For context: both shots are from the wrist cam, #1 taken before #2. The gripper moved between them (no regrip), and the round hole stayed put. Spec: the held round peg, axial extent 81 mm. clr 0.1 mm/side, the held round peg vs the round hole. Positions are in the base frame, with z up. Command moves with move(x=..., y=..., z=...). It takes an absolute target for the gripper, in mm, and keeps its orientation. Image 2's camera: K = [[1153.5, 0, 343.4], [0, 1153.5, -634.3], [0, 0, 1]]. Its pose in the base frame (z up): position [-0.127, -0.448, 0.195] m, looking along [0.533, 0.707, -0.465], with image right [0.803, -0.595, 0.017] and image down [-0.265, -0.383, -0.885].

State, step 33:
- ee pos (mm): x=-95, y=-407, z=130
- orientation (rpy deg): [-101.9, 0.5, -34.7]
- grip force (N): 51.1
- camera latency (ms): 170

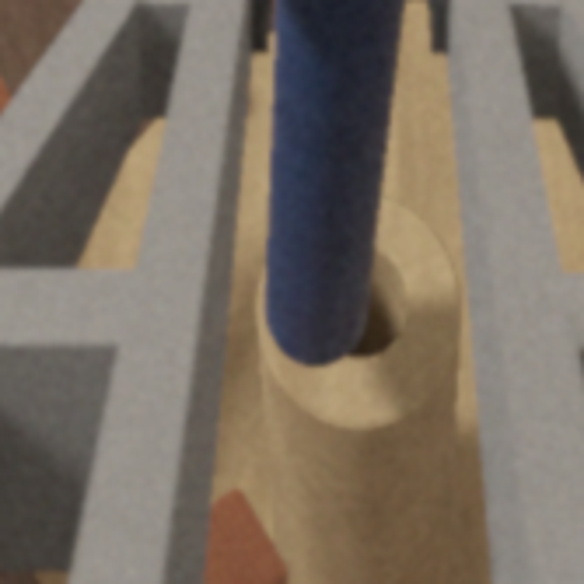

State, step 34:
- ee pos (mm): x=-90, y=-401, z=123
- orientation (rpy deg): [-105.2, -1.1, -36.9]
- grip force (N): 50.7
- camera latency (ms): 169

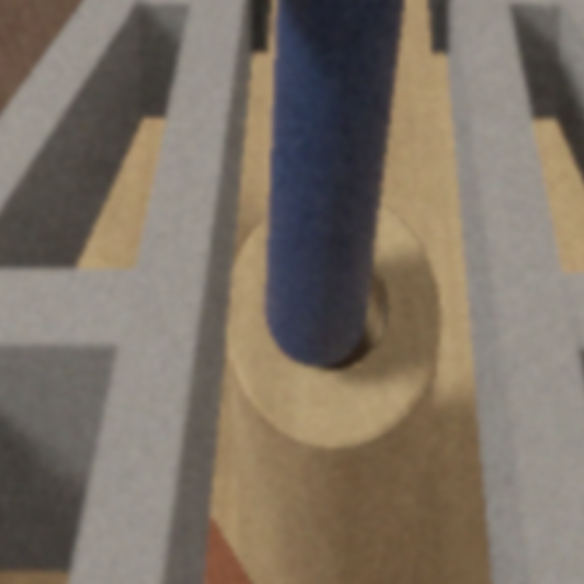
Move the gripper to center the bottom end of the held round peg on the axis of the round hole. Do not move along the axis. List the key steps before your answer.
Now at x=-90, y=-401, z=123
Move by x=3, y=1, z=0
x: -90 + 3 = -87
y: -401 + 1 = -400
z: 123 + 0 = 123
Answer: move(x=-87, y=-400, z=123)

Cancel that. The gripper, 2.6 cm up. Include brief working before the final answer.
Now at x=-90, y=-401, z=123
Move by x=0, y=0, z=26
x: -90 + 0 = -90
y: -401 + 0 = -401
z: 123 + 26 = 149
Answer: move(x=-90, y=-401, z=149)

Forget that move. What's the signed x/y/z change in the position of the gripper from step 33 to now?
x=5, y=6, z=-7
